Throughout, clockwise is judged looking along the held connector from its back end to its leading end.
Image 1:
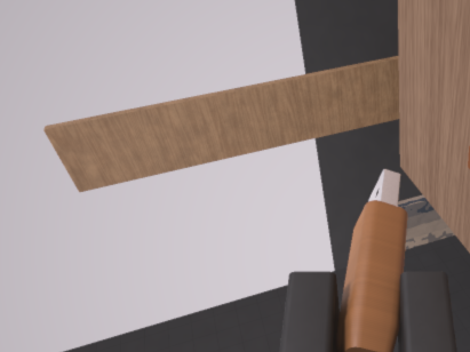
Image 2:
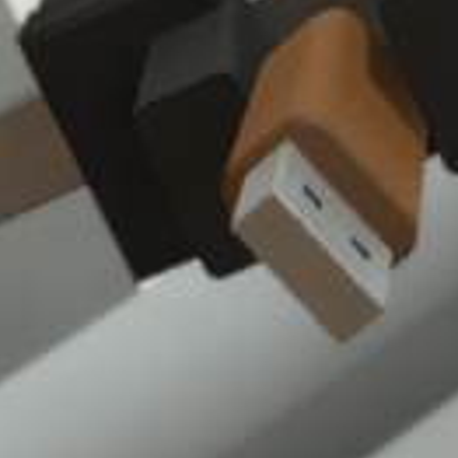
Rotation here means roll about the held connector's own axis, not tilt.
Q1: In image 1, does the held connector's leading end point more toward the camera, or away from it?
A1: away
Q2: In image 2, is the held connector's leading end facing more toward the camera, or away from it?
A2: toward
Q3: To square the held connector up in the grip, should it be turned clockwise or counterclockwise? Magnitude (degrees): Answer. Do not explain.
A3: 18° counterclockwise
